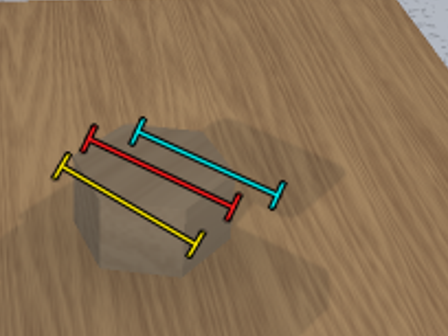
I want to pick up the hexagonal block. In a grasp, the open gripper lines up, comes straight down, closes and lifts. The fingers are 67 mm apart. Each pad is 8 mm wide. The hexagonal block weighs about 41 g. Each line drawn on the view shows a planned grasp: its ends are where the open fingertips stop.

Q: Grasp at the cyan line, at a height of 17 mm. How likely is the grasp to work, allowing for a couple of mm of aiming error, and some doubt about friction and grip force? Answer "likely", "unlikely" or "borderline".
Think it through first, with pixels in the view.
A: Open fingertips: [137, 131] and [277, 195]
Way in: clear.
The fingers overlap it by 12 mm from their tips.
They meet a corner or a slope.
That's too steep for friction to hold.
Answer: unlikely
